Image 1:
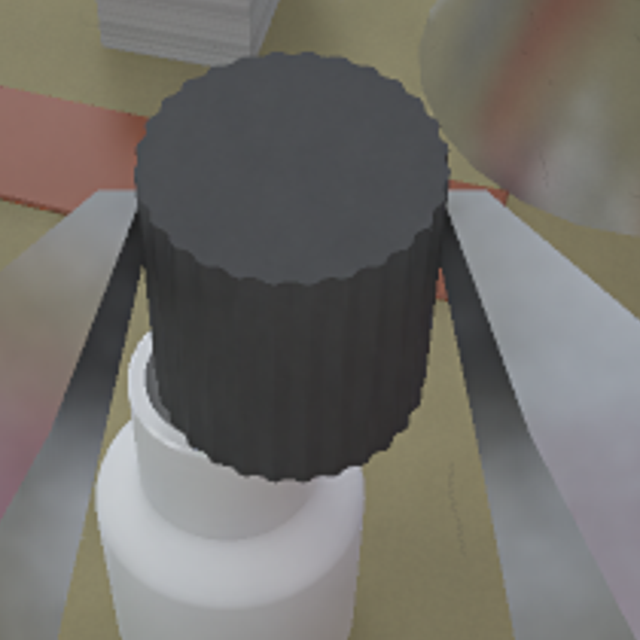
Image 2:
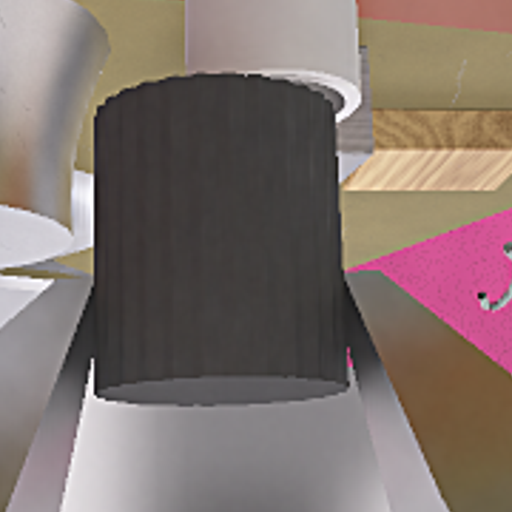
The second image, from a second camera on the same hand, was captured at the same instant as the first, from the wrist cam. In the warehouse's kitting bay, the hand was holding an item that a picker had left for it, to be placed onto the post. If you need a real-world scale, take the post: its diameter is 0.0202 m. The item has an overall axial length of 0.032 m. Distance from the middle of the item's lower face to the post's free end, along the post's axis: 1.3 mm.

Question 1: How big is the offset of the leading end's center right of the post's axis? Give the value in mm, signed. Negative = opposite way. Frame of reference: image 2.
-6.8

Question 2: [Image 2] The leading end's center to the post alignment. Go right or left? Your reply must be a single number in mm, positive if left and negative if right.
-6.8
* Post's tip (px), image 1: (224, 375)
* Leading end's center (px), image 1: (290, 367)
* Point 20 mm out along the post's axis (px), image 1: (218, 254)
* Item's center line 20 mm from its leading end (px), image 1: (291, 244)
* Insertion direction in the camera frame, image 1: [0.06, 0.75, 0.66]
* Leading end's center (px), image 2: (215, 118)
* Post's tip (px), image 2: (273, 106)
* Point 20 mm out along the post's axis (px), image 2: (280, 275)
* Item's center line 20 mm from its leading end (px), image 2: (219, 288)
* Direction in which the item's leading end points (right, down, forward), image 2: [-0.03, -0.97, 0.23]
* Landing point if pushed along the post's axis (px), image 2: (214, 108)
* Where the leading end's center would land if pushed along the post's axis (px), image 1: (290, 374)
